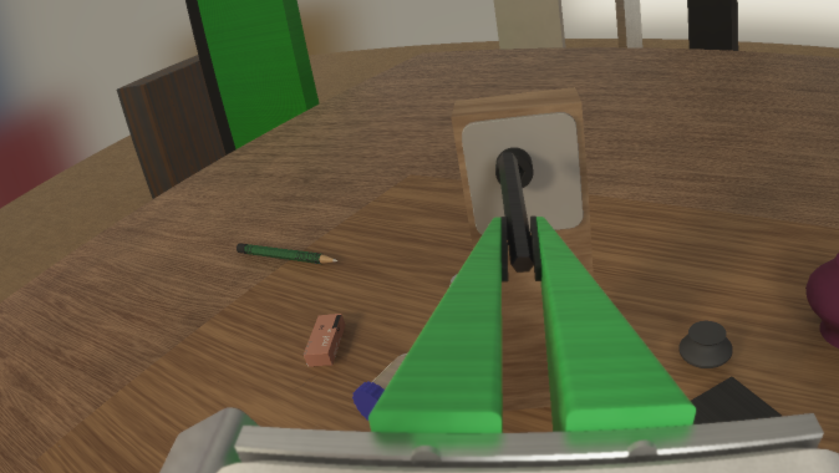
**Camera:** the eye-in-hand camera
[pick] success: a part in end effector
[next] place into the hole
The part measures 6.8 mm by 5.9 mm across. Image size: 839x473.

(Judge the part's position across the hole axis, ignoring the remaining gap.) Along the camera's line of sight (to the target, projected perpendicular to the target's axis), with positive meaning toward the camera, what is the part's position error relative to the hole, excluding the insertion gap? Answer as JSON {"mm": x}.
{"mm": 11.3}
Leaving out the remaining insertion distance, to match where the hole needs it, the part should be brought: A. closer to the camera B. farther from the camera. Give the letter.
B
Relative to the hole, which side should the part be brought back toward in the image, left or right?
Right
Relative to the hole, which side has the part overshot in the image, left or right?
Left
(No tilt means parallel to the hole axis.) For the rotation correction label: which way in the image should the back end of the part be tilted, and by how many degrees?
Left, 3.3°
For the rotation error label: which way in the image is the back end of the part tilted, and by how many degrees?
Right, 3.3°
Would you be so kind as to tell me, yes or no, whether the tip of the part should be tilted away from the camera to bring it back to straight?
Yes
